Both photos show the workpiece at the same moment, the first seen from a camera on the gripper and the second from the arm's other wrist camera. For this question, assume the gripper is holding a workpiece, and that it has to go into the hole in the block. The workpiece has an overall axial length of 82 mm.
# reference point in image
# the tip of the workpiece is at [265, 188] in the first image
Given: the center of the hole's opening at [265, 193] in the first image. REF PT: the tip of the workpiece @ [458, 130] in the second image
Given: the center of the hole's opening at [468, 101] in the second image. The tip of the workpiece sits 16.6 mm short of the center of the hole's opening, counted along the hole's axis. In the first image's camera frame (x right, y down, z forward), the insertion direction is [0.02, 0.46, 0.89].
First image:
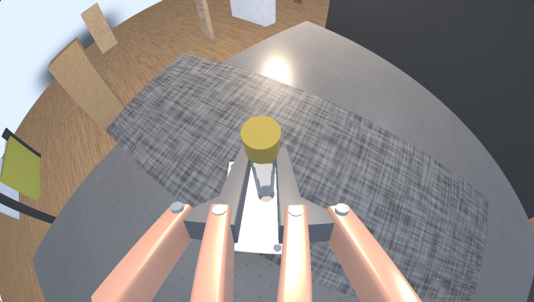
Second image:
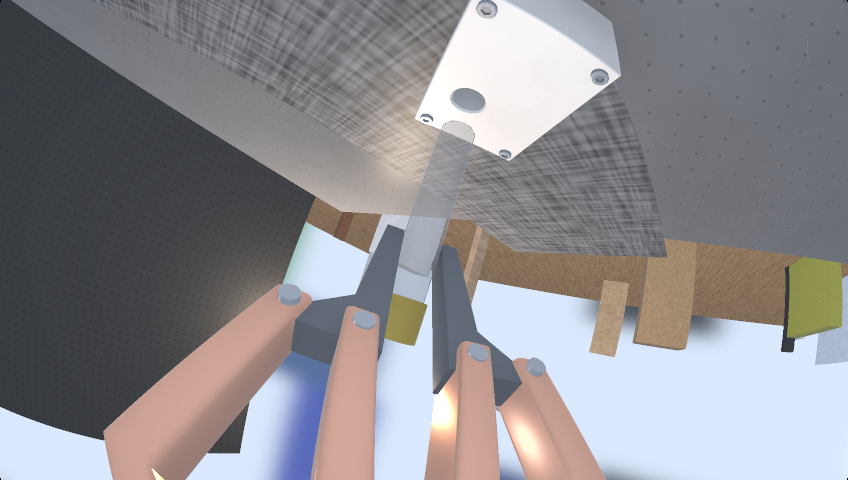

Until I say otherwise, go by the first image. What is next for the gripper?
It's lined up and straight, so guide it straight in.
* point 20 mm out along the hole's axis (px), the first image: [265, 187]
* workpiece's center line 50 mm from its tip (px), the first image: [263, 163]
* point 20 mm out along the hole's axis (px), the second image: [456, 137]
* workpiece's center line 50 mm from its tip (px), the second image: [420, 248]
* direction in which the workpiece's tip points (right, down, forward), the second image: [0.30, -0.92, 0.24]
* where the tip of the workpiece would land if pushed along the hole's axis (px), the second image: [468, 101]
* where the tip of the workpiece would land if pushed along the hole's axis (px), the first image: [265, 193]
